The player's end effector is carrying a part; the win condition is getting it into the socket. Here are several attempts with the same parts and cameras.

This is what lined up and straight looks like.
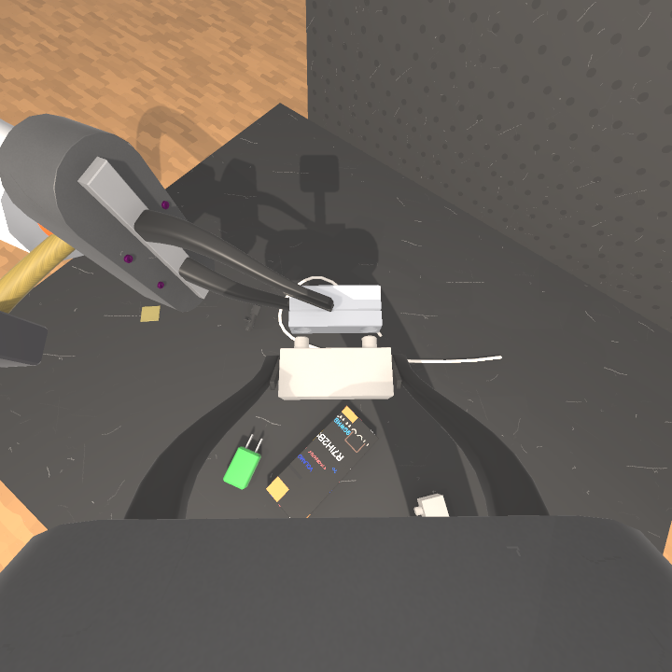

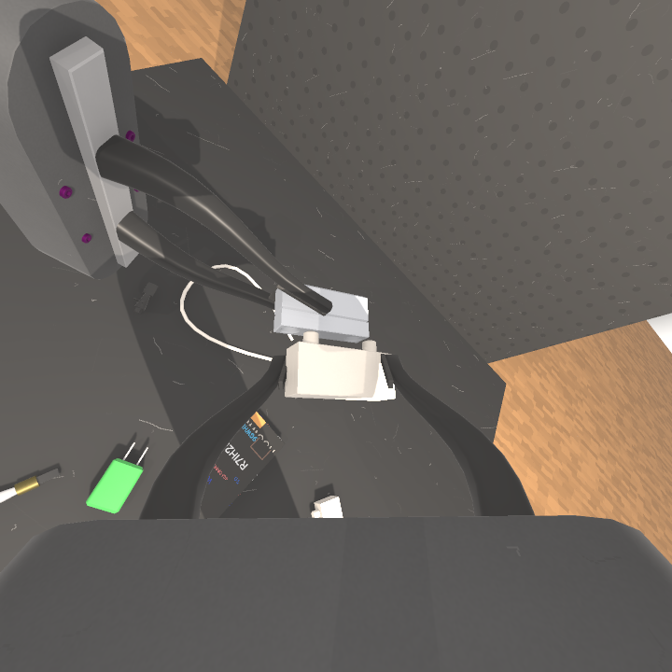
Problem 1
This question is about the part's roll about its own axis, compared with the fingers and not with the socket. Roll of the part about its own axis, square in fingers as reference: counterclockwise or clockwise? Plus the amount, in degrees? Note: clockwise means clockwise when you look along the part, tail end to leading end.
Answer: clockwise, 30 degrees
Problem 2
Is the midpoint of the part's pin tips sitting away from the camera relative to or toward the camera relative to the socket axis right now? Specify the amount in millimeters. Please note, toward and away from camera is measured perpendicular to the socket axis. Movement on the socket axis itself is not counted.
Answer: away, 5.2 mm
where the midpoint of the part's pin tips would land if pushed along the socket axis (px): [341, 337]
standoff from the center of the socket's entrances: 0.1 mm

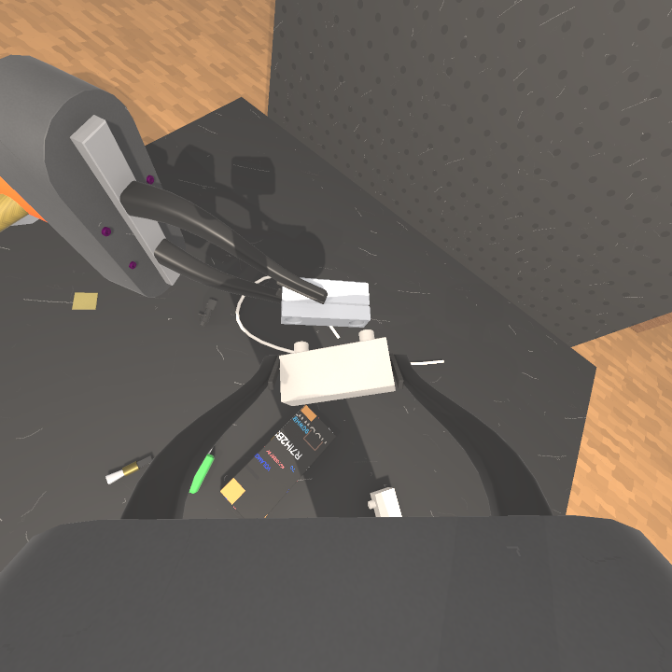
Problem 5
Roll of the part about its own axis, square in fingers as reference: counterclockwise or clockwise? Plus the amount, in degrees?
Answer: counterclockwise, 12 degrees
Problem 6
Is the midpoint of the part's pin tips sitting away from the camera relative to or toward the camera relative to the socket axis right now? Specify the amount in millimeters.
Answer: toward, 4.3 mm
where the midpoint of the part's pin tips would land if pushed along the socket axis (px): [332, 319]
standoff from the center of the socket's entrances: 11.6 mm

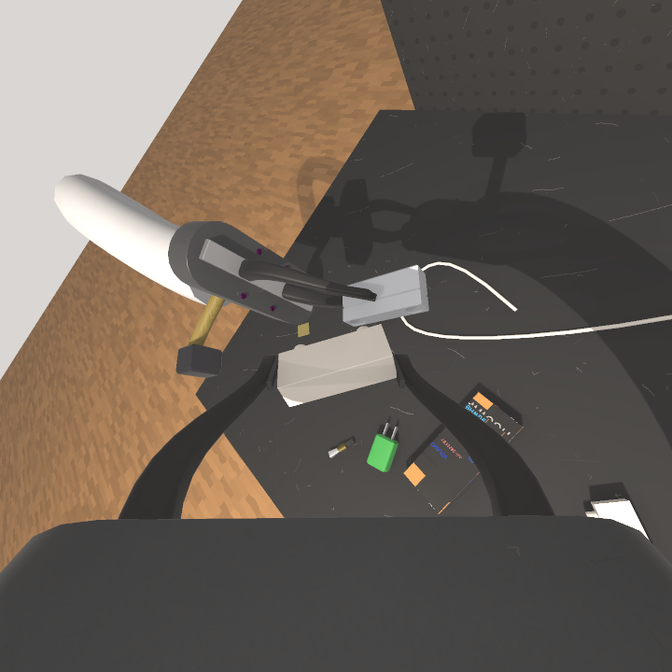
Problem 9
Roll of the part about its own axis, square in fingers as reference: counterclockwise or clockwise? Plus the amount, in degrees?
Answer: counterclockwise, 15 degrees
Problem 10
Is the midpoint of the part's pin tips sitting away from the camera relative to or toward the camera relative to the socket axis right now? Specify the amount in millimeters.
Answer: toward, 7.4 mm
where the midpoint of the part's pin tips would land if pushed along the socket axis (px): [331, 314]
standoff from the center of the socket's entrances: 16.8 mm

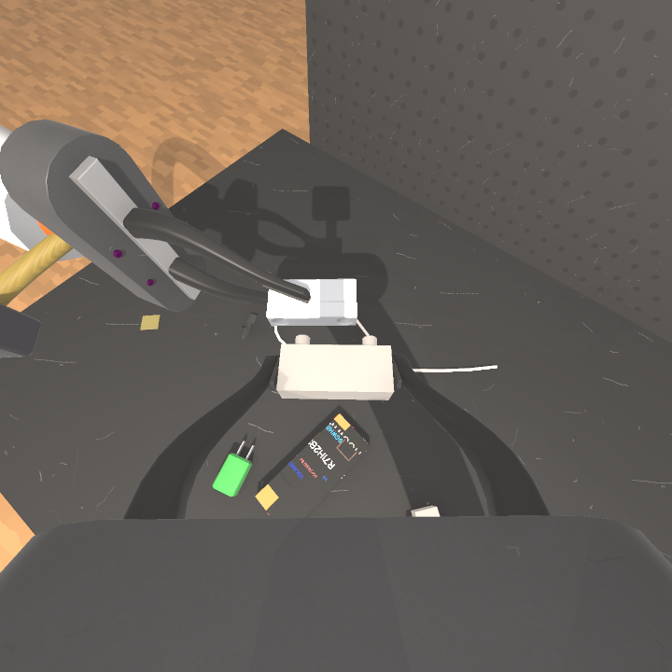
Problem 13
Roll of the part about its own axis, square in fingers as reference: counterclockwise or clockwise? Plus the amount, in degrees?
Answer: 0 degrees
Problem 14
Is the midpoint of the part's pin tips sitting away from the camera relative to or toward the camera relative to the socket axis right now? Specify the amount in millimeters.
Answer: toward, 1.5 mm
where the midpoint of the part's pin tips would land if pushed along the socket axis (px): [336, 320]
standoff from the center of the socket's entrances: 10.9 mm

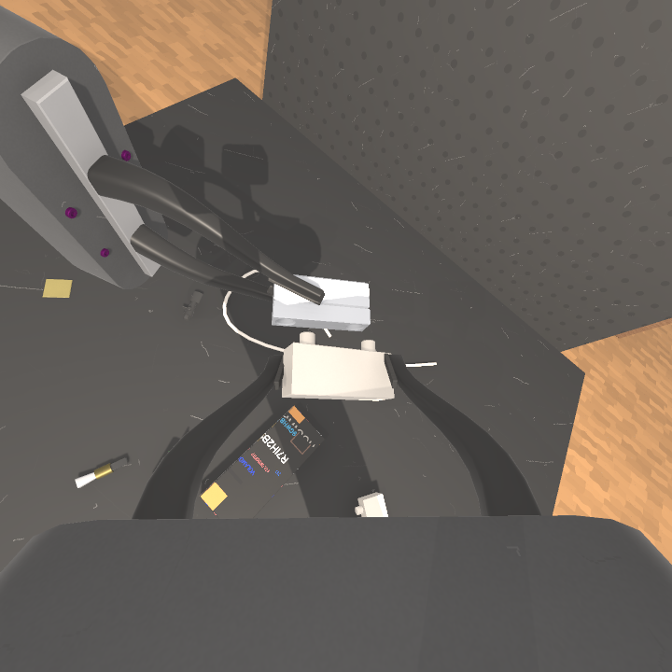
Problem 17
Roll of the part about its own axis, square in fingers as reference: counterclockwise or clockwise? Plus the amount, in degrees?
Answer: clockwise, 26 degrees
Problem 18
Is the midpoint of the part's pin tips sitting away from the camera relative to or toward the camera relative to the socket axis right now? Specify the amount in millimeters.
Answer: away, 10.2 mm
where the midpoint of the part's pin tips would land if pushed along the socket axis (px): [338, 330]
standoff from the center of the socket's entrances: 4.5 mm

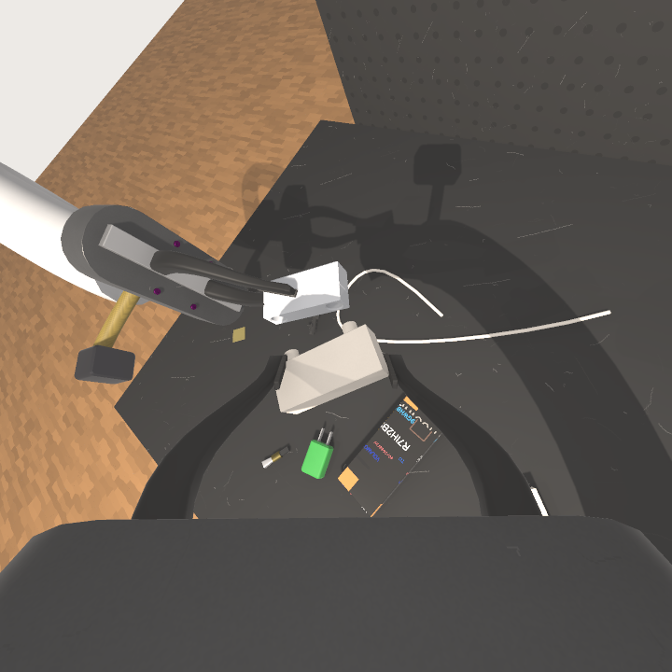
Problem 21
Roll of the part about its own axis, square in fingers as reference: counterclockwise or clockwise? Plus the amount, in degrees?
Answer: counterclockwise, 24 degrees
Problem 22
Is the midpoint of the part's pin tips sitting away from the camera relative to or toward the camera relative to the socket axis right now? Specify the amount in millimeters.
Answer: toward, 3.9 mm
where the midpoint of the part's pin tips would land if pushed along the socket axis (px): [317, 310]
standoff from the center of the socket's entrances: 18.1 mm

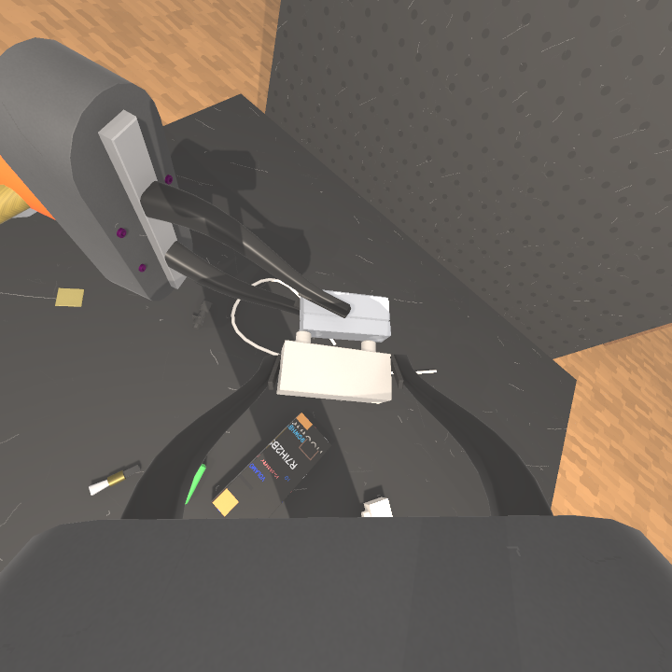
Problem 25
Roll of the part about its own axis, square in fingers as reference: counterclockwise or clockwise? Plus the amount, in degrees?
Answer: clockwise, 16 degrees
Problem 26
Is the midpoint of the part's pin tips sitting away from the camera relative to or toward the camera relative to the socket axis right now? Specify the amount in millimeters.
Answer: toward, 3.4 mm
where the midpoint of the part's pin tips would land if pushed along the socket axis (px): [337, 334]
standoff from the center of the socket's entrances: 1.8 mm
